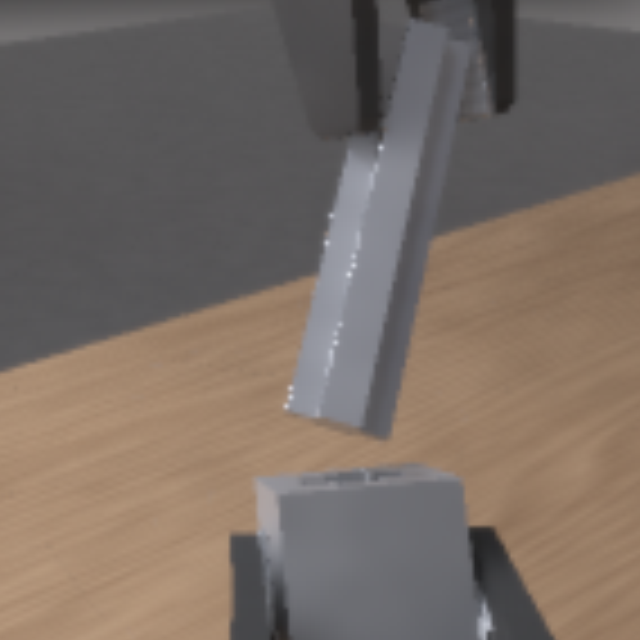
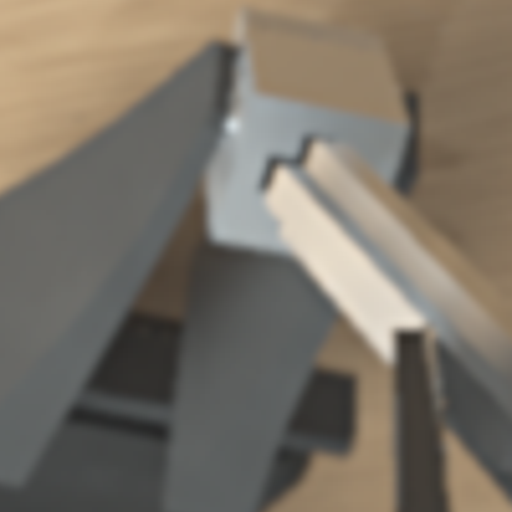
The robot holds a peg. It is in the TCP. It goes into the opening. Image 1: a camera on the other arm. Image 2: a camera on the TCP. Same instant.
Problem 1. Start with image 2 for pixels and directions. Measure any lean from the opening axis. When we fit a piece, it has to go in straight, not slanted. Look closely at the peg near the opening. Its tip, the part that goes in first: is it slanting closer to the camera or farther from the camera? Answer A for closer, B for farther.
A

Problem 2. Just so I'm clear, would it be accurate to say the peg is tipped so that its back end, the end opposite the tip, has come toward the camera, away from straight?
No

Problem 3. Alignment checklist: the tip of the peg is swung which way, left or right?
left

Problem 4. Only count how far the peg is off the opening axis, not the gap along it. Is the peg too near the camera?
Yes

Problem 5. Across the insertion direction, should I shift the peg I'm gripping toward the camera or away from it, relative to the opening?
I should shift it away from the camera.

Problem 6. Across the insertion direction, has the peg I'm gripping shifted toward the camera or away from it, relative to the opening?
It has shifted toward the camera.

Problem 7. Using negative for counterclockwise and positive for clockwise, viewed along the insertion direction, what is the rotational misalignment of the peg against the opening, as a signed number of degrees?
+7°

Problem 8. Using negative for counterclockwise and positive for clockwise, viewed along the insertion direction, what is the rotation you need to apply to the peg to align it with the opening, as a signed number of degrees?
-7°

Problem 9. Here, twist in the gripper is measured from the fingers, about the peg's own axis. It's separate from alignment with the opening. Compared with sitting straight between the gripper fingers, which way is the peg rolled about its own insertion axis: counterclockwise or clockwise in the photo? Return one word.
clockwise

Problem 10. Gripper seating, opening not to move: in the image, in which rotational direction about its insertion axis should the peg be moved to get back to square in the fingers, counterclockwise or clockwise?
Counterclockwise
